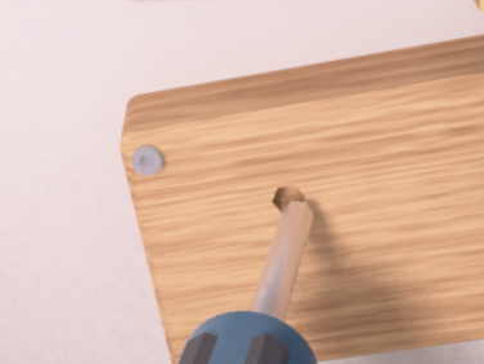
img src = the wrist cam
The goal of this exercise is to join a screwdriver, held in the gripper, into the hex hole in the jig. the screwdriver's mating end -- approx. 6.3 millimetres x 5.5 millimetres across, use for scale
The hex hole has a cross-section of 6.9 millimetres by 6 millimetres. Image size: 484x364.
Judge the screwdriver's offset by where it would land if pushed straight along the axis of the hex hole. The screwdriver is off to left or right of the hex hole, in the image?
Right

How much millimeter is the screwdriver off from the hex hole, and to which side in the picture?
1.6 mm to the right

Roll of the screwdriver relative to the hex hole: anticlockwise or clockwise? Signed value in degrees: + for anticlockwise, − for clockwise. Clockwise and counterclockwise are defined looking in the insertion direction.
-12

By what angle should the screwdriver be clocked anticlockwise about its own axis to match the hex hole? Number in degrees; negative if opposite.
+12

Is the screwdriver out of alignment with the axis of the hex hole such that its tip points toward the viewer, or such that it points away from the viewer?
away

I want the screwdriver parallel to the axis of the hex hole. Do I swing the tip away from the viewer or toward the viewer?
toward

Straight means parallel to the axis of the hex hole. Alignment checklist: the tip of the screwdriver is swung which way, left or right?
right

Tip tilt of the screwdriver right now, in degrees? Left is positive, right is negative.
-10°

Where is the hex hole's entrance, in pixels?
[288, 199]

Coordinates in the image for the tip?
[298, 213]

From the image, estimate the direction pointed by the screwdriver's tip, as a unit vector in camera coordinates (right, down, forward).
[0.23, -0.45, 0.86]

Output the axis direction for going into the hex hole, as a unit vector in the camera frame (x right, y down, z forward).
[0.04, -0.49, 0.87]

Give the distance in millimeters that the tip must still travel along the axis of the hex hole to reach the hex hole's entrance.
6.2 mm

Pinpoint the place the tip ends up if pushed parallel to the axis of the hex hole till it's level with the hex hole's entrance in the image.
[296, 199]
